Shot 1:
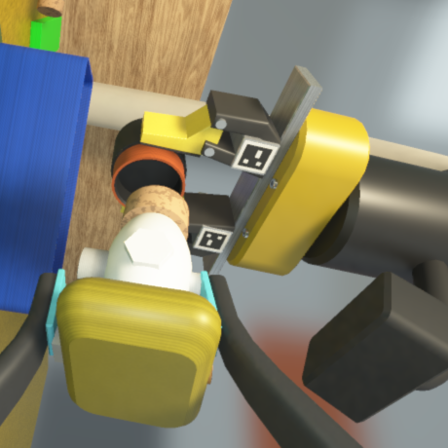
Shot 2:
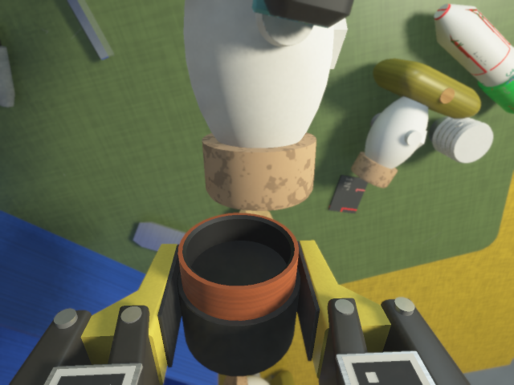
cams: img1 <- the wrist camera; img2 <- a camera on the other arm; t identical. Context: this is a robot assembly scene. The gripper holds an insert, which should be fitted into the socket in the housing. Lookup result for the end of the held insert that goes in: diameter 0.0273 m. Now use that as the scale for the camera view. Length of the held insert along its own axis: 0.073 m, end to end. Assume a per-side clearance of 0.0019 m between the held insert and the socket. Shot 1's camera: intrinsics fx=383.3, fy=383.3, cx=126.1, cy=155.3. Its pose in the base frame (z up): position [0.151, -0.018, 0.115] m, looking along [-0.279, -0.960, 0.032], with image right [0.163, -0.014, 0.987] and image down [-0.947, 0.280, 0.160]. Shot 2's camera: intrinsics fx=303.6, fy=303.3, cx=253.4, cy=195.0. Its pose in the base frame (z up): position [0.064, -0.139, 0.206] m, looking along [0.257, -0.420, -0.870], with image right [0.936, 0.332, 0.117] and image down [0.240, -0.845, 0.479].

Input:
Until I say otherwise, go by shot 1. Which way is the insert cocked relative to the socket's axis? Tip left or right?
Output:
Right
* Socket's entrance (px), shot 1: (148,187)
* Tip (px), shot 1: (157,208)
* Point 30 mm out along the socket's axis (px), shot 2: (237,149)
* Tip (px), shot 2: (259,189)
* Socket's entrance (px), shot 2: (238,244)
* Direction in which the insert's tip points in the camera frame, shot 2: [0.01, 0.92, 0.39]
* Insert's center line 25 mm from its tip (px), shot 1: (150,253)
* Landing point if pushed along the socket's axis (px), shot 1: (156,179)
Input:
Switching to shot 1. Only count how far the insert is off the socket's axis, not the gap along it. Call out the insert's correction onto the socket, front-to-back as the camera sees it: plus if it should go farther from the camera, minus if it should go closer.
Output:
+4.5 mm
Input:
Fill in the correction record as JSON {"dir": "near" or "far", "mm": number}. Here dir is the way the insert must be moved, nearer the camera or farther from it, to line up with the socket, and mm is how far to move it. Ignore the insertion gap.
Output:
{"dir": "far", "mm": 4.5}
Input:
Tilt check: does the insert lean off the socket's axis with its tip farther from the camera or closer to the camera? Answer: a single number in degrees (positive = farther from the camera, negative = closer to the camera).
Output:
0
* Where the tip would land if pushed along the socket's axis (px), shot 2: (257,250)
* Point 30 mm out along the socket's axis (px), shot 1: (147,232)
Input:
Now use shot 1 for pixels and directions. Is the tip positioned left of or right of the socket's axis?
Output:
Right
